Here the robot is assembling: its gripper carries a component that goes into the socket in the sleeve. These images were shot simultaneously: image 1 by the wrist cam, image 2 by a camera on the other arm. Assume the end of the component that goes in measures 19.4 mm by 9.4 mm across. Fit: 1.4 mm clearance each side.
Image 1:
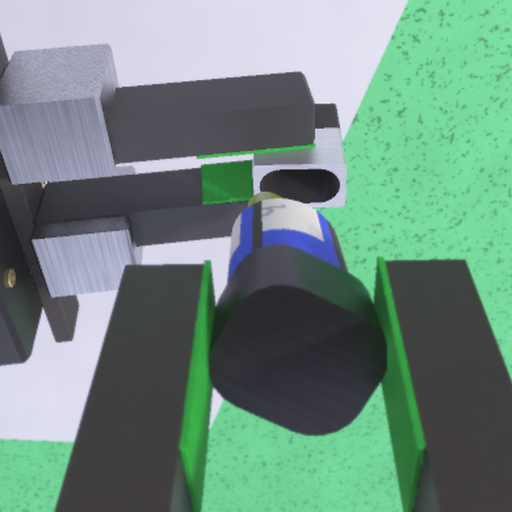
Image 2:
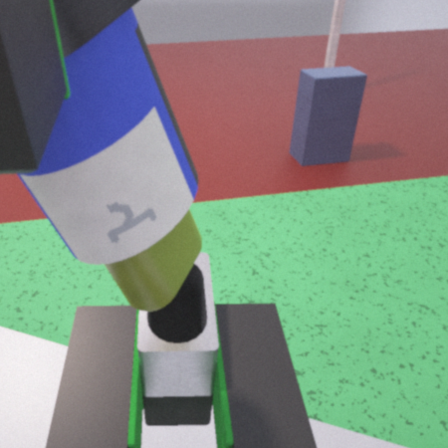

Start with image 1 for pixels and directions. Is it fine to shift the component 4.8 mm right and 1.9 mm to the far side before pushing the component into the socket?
No. Tilt the component's back end 2 deg left and 19 deg to the far side, pivoting on its tip. Turn it 30 deg counterclockwise, as seen from its back end. Then make that move, and push it straight in.
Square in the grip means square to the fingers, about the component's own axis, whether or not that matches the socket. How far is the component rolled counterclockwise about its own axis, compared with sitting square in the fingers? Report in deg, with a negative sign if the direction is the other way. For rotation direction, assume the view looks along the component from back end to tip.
-30
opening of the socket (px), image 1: (299, 186)
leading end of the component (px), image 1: (282, 216)
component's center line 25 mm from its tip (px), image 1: (287, 263)
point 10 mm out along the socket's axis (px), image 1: (301, 211)
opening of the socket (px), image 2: (176, 296)
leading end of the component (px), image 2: (167, 269)
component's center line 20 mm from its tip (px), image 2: (122, 185)
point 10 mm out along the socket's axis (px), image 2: (176, 264)
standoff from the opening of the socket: 13.8 mm
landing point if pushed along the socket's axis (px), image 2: (168, 316)
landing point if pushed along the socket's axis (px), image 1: (282, 181)
